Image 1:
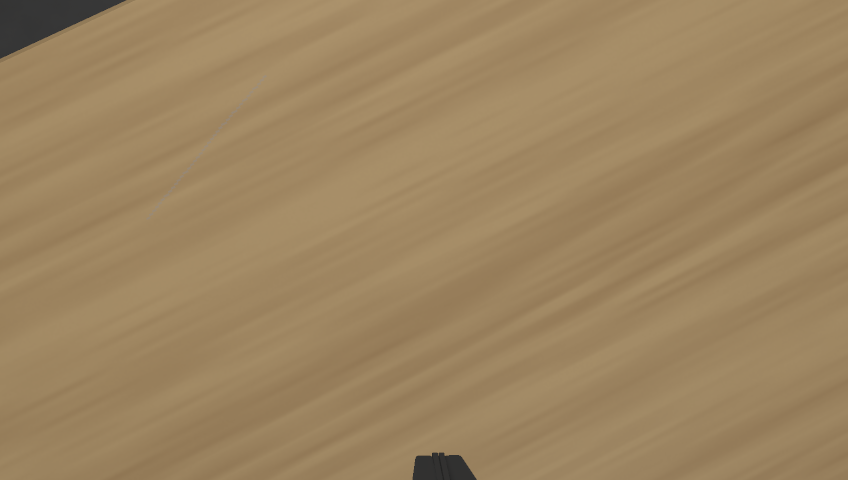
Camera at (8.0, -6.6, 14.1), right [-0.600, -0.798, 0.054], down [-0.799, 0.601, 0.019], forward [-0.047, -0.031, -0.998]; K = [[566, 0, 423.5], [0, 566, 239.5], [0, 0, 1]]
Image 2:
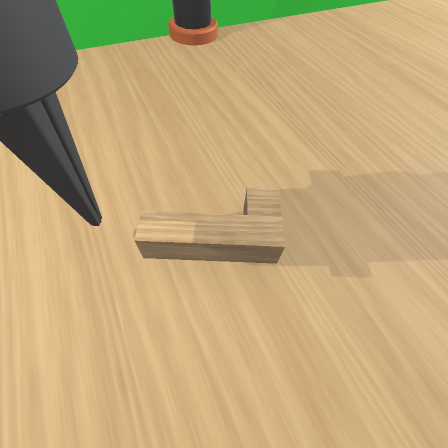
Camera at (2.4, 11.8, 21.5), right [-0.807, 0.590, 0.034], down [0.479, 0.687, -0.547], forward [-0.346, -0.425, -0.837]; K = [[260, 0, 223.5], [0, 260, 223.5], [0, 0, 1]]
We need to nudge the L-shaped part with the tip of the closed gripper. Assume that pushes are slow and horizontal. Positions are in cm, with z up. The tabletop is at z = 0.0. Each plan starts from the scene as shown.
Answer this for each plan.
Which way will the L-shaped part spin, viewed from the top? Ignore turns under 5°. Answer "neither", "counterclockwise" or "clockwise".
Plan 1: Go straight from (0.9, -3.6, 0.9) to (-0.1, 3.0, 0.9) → counterclockwise
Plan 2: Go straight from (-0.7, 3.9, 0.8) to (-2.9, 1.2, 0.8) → clockwise
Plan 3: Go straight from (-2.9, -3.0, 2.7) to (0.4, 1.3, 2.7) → counterclockwise
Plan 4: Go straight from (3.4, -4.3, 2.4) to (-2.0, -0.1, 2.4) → neither
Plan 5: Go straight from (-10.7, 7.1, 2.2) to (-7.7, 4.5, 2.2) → neither
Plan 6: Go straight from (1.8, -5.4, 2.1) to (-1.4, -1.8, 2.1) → neither
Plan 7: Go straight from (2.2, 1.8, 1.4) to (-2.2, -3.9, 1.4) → clockwise
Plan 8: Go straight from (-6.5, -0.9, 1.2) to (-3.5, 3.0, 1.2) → counterclockwise
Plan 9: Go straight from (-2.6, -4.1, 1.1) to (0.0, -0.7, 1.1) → counterclockwise
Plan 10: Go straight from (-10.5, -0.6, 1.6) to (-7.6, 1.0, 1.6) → neither
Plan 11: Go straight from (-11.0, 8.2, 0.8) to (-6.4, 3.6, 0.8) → neither
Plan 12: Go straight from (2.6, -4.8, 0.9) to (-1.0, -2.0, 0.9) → neither
